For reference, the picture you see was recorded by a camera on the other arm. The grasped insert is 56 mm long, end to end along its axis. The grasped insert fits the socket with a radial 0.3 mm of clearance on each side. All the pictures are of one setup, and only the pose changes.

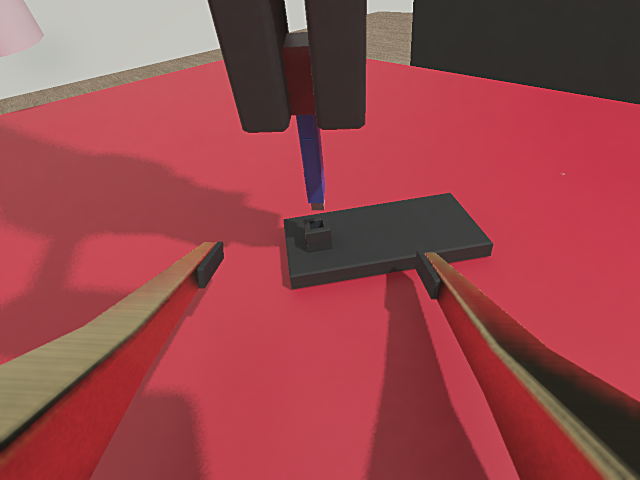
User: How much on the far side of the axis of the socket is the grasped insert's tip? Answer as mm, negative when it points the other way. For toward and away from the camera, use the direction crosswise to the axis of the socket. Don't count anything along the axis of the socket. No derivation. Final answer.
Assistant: 0.4
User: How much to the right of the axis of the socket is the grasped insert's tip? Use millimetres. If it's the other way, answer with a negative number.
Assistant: 1.5
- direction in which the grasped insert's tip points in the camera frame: [0.09, 0.67, 0.74]

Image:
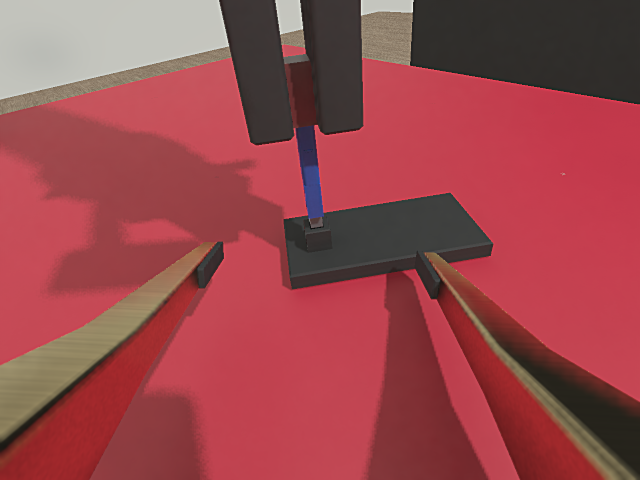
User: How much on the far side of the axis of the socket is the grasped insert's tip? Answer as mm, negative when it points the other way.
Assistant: 0.0
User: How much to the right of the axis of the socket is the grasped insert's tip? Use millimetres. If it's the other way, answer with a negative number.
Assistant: 0.0
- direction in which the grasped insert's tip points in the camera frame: [0.10, 0.79, 0.61]

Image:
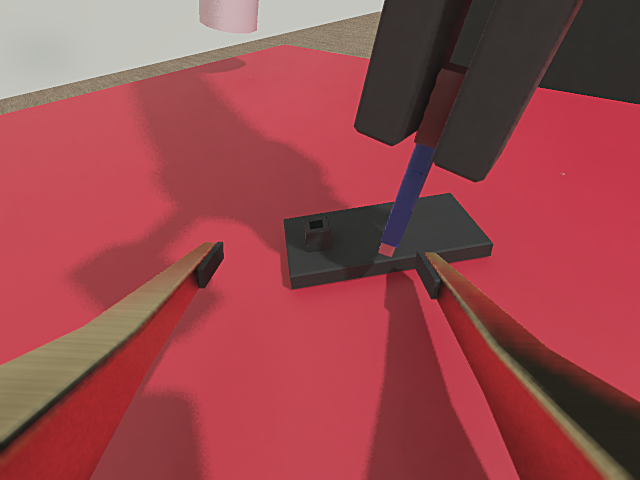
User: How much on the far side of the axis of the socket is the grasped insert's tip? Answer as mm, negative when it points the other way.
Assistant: -18.3
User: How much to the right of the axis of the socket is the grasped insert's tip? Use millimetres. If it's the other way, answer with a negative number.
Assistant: 23.2
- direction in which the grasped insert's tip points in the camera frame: [-0.17, 0.77, 0.62]

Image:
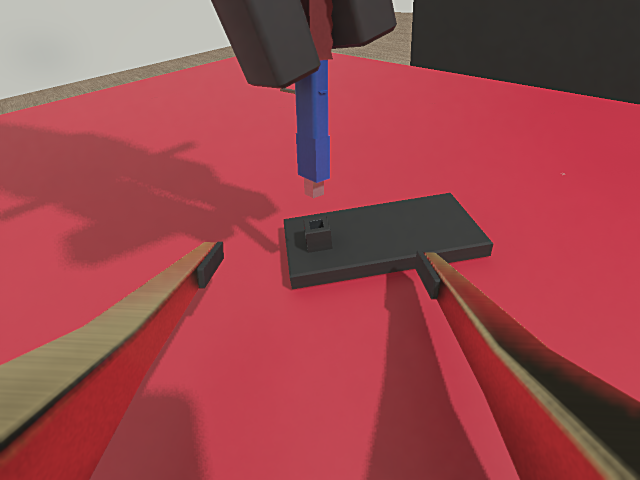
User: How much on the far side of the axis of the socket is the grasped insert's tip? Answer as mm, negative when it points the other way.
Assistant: -9.7
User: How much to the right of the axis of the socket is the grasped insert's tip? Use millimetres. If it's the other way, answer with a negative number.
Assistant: 0.5
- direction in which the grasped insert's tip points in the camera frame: [0.02, 0.87, 0.50]

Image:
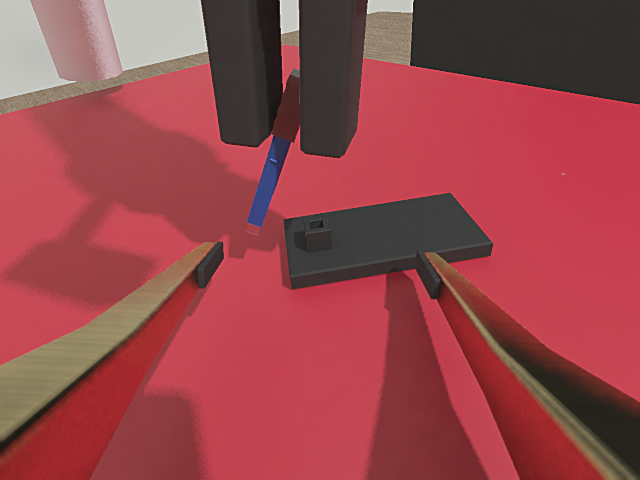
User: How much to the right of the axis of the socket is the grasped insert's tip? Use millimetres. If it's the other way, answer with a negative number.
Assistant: -23.3
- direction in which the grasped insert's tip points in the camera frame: [-0.35, 0.76, 0.55]

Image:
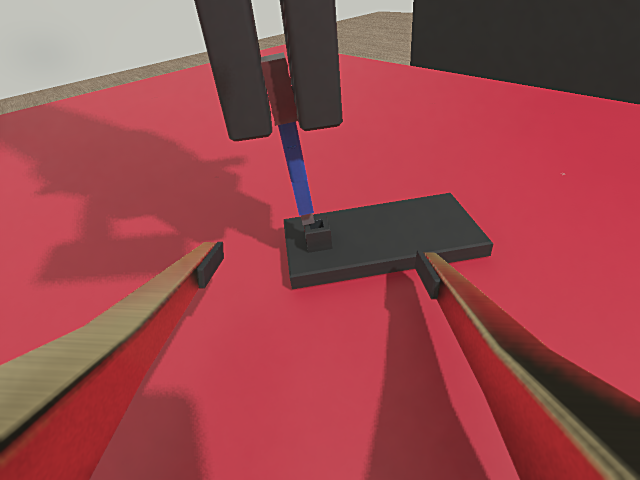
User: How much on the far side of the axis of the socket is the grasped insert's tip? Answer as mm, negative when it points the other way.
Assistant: 1.6
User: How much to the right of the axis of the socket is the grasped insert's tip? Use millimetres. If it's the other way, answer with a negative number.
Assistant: -2.9
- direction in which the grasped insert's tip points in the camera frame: [0.16, 0.80, 0.58]

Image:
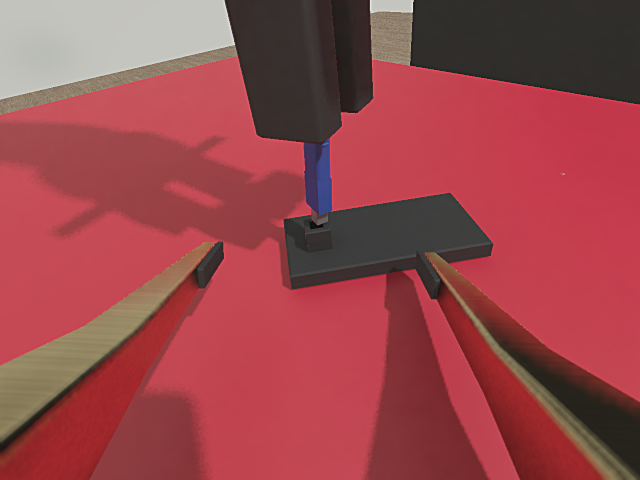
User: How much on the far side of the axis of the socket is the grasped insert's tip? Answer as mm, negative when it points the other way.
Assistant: 0.1
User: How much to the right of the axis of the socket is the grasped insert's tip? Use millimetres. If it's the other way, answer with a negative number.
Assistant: 1.4
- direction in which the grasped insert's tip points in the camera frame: [0.04, 0.80, 0.60]

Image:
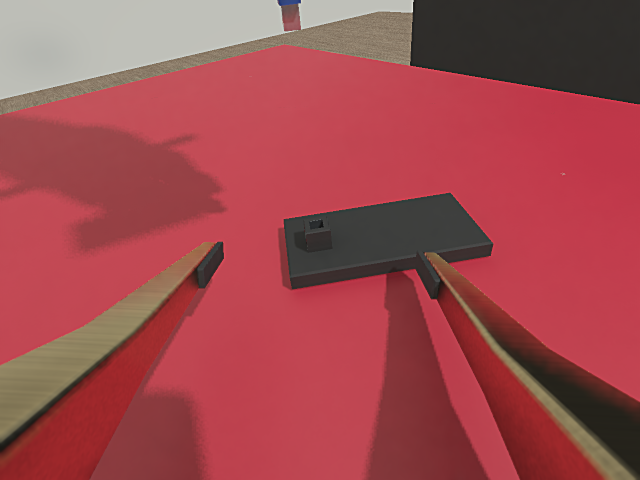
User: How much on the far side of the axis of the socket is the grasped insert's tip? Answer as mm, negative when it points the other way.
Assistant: 0.3
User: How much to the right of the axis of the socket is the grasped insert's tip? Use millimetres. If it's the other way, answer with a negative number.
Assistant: 0.0
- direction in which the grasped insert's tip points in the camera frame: [0.09, 0.79, 0.60]
